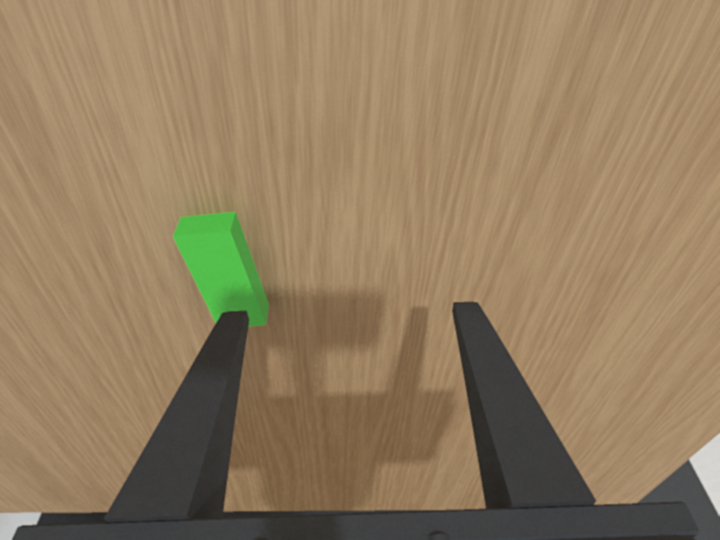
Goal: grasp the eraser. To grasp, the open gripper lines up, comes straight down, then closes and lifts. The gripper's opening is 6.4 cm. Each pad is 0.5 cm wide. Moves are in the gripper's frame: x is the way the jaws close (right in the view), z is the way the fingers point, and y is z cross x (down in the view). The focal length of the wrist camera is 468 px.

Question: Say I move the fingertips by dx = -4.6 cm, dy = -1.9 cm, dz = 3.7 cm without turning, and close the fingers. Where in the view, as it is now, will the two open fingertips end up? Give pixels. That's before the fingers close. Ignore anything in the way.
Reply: (119, 201) and (306, 193)

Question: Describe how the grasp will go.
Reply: The fingers miss it, and close on air.

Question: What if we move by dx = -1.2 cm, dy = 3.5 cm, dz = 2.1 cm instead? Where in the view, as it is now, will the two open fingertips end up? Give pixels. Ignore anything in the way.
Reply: (244, 334) and (405, 327)

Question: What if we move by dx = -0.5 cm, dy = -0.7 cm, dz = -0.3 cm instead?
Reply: (225, 307) and (440, 299)

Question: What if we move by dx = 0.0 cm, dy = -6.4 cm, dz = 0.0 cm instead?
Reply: (188, 122) and (482, 109)

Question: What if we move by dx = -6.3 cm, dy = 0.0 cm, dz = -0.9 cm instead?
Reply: (36, 344) and (248, 336)

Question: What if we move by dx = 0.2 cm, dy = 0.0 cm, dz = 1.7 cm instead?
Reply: (261, 277) and (451, 269)

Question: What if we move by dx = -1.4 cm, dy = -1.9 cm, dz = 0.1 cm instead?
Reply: (185, 272) and (408, 263)
